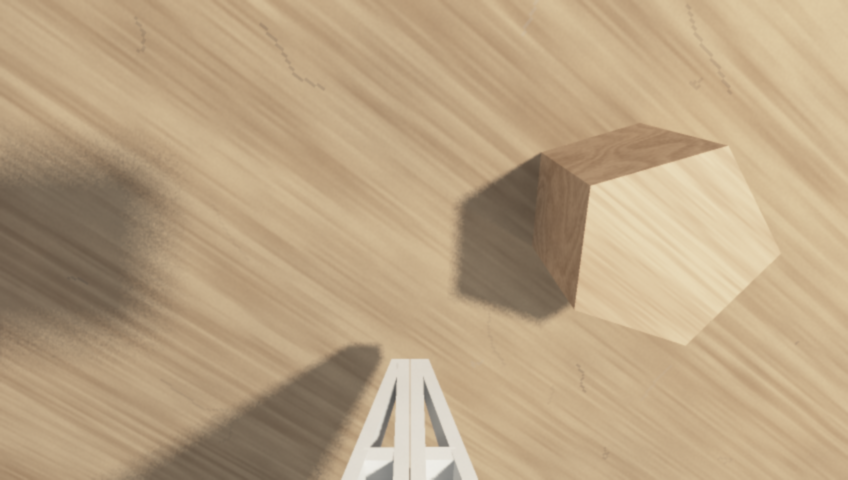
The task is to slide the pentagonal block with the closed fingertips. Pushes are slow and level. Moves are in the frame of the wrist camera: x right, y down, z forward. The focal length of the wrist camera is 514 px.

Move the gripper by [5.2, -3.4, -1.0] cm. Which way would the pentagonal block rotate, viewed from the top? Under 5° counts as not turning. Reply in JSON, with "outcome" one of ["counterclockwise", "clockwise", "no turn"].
{"outcome": "no turn"}

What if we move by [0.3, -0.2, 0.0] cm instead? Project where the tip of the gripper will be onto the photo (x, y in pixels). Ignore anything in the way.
[423, 359]

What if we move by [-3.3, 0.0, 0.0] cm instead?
[277, 366]
